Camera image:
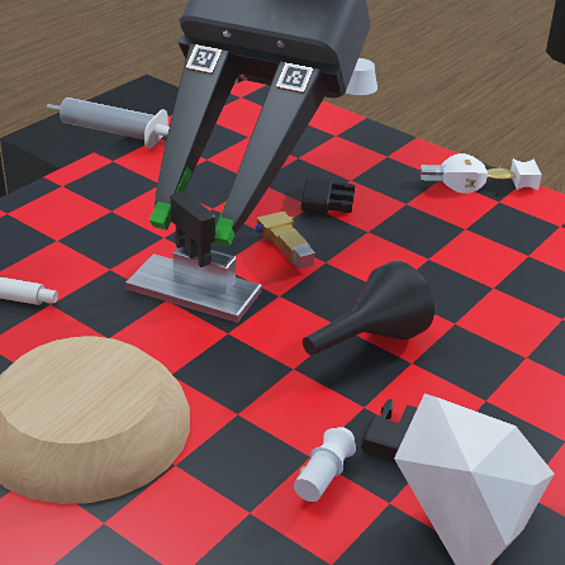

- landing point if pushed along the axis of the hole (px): [193, 257]
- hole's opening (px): [204, 254]
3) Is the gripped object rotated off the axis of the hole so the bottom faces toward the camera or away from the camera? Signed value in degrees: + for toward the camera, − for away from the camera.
0
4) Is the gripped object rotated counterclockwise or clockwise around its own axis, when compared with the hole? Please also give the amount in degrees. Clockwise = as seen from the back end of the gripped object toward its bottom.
clockwise, 29°
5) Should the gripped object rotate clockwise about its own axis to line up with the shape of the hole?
no
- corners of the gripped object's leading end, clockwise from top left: [175, 246], [185, 242], [211, 263], [201, 267]
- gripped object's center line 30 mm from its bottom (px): [192, 210]
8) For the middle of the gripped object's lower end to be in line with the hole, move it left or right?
right
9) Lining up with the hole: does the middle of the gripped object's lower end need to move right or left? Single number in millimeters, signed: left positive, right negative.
-6.4
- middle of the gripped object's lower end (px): [193, 255]
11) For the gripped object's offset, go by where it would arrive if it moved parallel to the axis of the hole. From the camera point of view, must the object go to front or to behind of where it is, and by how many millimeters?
To behind, 3.4 mm
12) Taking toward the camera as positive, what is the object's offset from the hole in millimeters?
3.4 mm
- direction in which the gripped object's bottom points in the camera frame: [-0.06, 0.79, 0.61]
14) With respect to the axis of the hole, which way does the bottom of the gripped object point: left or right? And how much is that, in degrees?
0°
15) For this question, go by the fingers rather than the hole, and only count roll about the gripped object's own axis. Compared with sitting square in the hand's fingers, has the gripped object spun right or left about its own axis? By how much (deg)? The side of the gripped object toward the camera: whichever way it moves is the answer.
left, 29°
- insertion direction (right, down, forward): [-0.06, 0.79, 0.61]
